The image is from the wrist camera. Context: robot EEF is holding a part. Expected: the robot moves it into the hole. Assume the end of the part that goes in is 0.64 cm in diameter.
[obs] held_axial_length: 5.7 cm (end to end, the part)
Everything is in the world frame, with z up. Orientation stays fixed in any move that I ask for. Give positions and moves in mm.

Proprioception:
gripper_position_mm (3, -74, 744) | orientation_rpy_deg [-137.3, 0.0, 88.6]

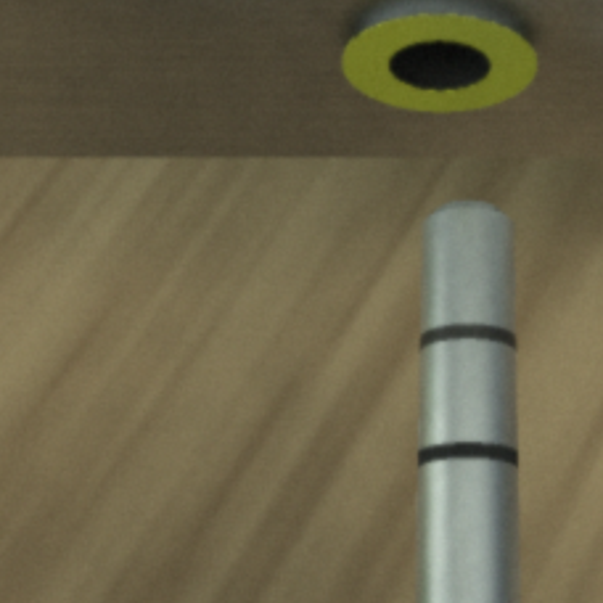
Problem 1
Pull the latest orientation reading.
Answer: [-137.3, 0.0, 88.6]
